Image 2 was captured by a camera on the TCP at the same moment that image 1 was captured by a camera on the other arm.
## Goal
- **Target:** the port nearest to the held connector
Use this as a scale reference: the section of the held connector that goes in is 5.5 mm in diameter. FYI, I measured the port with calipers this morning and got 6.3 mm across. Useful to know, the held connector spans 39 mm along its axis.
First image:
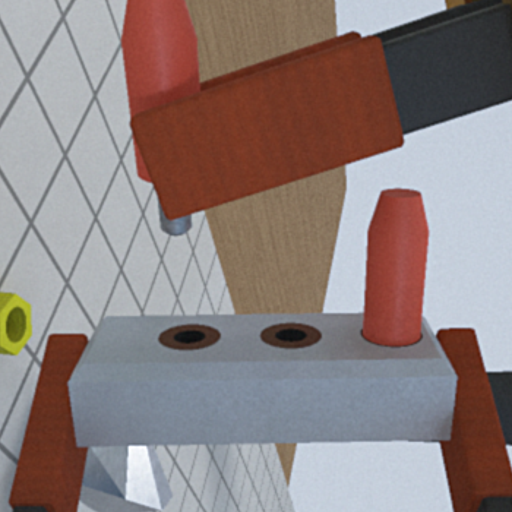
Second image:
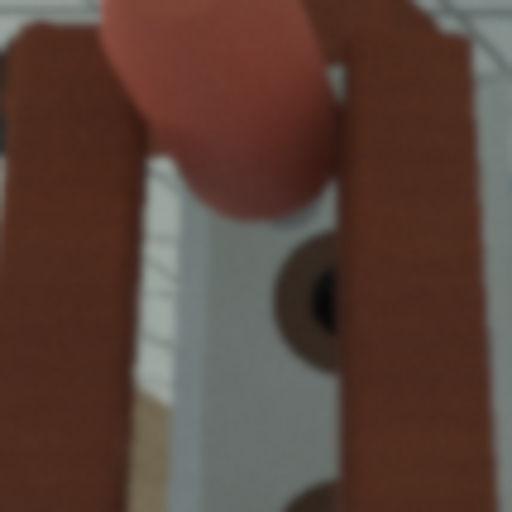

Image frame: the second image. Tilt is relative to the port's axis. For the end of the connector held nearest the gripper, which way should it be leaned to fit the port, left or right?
right

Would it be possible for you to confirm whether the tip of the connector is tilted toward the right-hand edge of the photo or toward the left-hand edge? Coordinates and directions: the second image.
It is tilted toward the right-hand edge.
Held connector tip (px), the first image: (176, 230)
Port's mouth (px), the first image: (189, 336)
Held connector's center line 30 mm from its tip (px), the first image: (160, 51)
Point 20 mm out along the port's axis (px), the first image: (183, 237)
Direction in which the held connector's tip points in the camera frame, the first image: [0.00, 0.82, 0.58]
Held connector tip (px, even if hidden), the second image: (288, 196)
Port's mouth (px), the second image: (350, 301)
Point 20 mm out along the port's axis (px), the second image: (364, 218)
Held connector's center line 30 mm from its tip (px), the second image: (203, 22)
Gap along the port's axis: 22.8 mm
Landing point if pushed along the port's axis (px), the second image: (280, 293)
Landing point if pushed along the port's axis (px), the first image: (184, 348)

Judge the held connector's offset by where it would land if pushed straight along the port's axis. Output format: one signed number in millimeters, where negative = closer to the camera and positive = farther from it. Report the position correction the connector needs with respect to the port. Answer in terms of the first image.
5.3

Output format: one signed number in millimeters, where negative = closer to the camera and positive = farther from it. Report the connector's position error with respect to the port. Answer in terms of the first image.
-5.3

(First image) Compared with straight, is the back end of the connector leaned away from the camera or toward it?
Toward the camera

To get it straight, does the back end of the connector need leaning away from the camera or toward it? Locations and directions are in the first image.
Away from the camera
